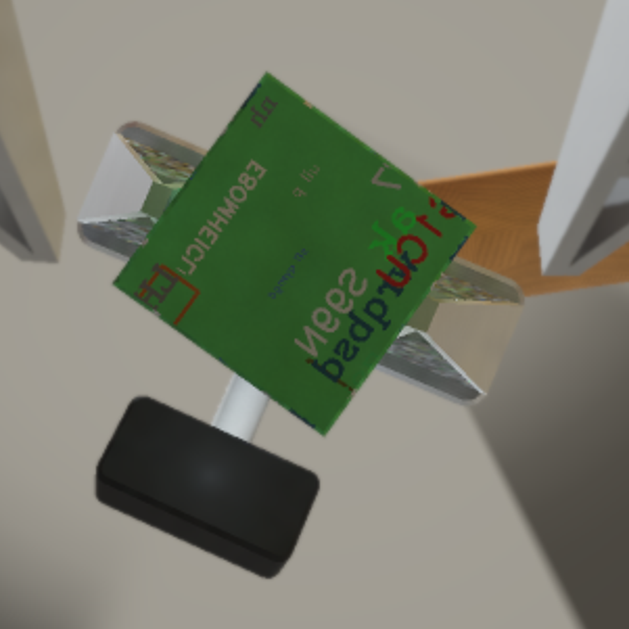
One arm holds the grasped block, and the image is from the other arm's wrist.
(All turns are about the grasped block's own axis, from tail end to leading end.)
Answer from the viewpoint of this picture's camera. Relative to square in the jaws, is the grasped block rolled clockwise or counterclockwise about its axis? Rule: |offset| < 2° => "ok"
clockwise
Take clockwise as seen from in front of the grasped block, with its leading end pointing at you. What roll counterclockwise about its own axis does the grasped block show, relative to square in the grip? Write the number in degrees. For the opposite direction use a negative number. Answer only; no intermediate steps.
-13
